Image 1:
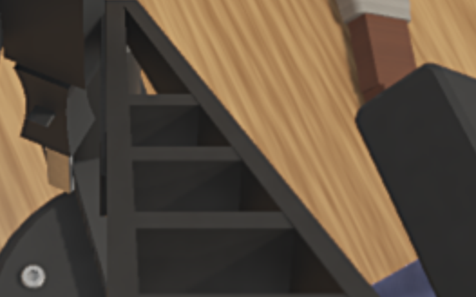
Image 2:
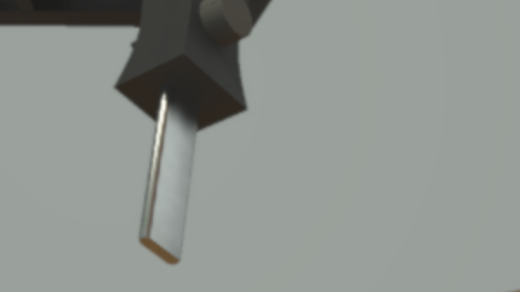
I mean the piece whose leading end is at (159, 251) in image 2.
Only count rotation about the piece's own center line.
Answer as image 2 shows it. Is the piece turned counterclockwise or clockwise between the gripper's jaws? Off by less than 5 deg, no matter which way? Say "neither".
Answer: counterclockwise
